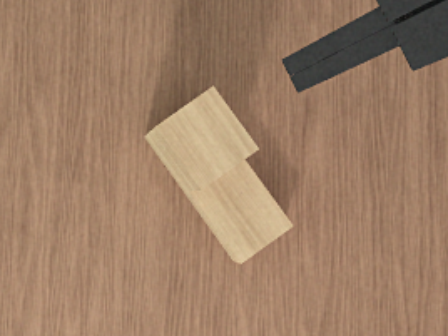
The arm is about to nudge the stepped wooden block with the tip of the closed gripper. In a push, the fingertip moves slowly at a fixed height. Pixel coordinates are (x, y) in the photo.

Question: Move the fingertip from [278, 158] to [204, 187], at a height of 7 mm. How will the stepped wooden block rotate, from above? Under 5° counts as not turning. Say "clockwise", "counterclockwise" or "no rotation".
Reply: clockwise
